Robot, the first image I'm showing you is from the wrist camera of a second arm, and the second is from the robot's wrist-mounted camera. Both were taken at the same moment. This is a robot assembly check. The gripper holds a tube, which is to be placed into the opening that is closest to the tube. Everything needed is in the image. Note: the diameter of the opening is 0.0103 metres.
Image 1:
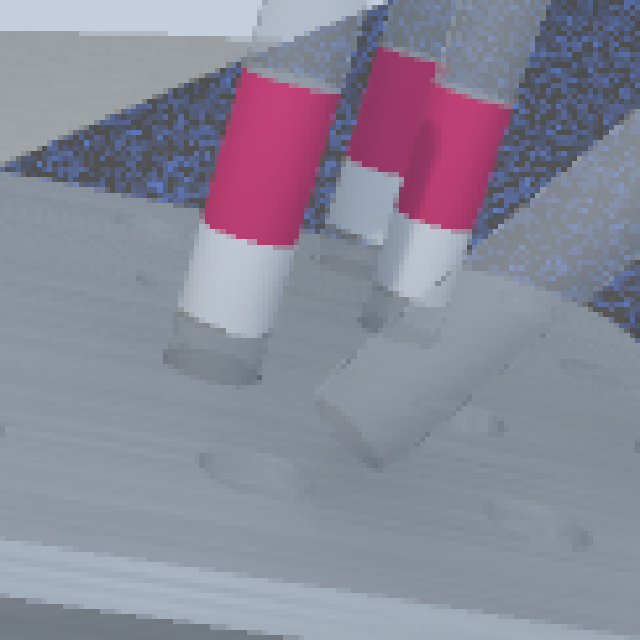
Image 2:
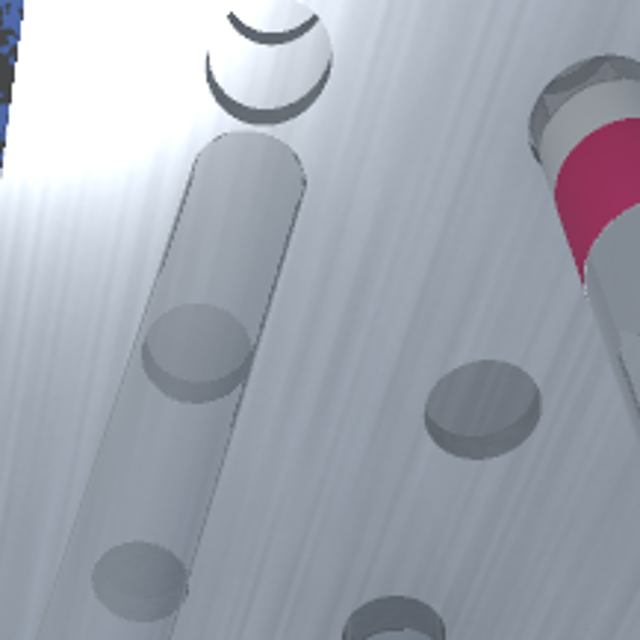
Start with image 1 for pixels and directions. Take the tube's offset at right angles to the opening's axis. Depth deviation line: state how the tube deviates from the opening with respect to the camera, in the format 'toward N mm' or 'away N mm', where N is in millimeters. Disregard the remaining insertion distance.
away 3 mm
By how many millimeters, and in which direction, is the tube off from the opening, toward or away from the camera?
3 mm away from the camera
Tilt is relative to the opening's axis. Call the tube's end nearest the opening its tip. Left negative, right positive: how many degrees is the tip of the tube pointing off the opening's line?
-31°
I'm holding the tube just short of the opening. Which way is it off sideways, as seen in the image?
Right.
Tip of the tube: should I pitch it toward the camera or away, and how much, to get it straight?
Away, 4°
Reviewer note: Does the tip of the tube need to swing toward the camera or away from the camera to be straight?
The tip needs to swing 4° away from the camera.
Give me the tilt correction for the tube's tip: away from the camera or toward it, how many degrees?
Away from the camera, 4°
